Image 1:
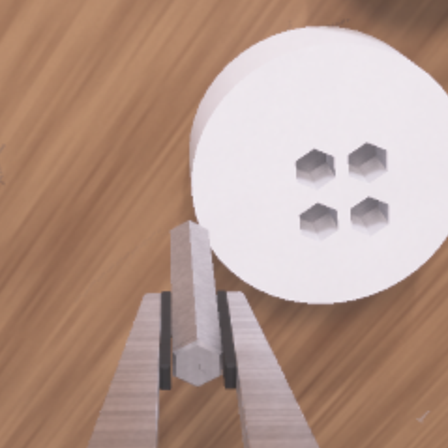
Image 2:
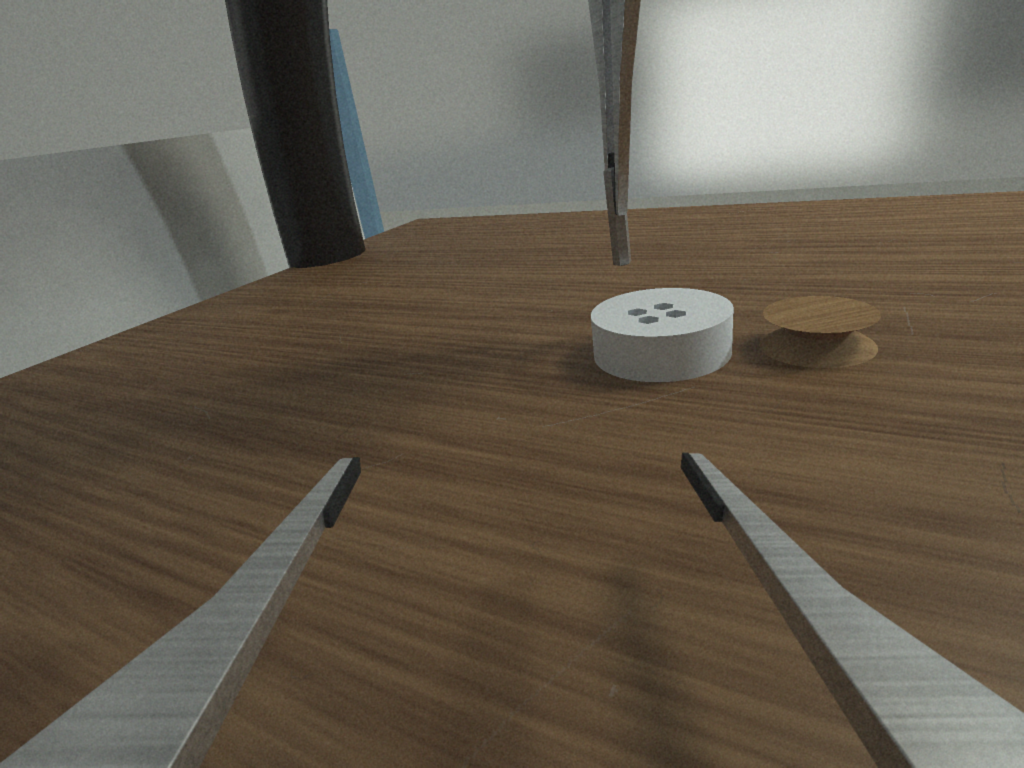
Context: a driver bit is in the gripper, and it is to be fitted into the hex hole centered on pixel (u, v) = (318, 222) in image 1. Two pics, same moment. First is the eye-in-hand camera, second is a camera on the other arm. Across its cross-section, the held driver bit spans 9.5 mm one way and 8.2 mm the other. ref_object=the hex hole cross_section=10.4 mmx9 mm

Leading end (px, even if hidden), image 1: [189, 238]
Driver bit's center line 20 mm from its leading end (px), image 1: [192, 285]
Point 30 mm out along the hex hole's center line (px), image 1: [345, 281]
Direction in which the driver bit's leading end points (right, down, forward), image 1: [-0.02, -0.40, 0.92]
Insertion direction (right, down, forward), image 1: [-0.02, -0.36, 0.93]
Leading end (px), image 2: [622, 263]
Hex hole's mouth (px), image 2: [636, 312]
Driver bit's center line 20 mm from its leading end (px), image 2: [618, 224]
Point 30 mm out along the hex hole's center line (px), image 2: [634, 248]
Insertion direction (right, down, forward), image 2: [0.14, 0.89, 0.43]
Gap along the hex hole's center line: 15.3 mm
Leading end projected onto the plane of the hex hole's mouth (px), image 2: [623, 292]
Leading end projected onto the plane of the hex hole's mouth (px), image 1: [187, 211]
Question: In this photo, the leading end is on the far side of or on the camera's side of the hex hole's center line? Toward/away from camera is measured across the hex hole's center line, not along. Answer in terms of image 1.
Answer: Camera's side
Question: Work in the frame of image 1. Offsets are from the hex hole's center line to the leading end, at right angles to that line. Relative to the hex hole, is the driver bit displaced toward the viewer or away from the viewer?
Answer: Toward the viewer
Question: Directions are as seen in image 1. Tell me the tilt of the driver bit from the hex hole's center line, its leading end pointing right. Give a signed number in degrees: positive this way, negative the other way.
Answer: 1
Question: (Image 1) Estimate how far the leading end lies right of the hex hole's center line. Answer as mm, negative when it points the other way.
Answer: -29.2
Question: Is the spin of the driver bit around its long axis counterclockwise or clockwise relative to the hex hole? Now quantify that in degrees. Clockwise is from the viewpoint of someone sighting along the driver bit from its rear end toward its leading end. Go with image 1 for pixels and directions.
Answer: 6° clockwise
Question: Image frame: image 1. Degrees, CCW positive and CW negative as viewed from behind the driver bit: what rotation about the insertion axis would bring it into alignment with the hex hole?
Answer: 6°
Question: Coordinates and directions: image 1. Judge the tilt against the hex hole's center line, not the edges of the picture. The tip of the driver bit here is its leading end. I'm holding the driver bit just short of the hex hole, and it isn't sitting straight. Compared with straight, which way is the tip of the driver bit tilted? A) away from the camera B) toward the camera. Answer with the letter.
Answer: B
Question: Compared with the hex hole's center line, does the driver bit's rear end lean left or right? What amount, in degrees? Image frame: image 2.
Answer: 2° left
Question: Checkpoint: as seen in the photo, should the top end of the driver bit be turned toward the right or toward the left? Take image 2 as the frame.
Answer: right
